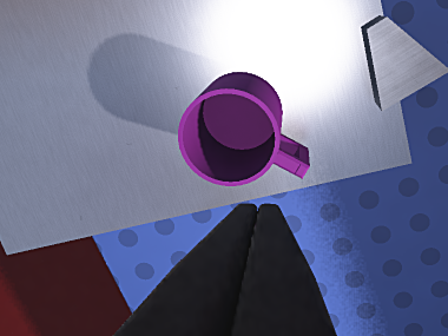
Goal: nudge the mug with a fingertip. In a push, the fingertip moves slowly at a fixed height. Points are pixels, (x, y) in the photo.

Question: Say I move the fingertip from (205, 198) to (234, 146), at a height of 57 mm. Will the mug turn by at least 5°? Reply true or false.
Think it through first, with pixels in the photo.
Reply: In the photo, it goes mostly up.
The center of mass is at (243, 125). Projected to the push's height, it's at (239, 134).
The push's line passes through the center of mass.
Pushing up, through the center of mass, slides it with almost no turn.
Answer: false
